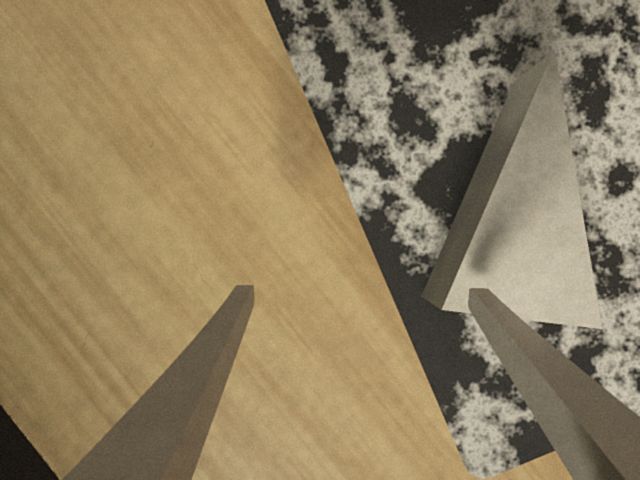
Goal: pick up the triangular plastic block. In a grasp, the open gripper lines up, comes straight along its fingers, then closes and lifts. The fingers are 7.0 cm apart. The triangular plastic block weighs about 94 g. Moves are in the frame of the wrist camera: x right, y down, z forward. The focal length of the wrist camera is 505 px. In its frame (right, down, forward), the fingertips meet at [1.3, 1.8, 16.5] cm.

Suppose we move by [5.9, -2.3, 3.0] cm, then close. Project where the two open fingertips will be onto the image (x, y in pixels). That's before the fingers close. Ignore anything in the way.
[416, 225] and [599, 227]

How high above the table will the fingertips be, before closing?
1.9 cm

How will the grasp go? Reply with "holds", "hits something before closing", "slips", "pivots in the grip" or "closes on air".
holds
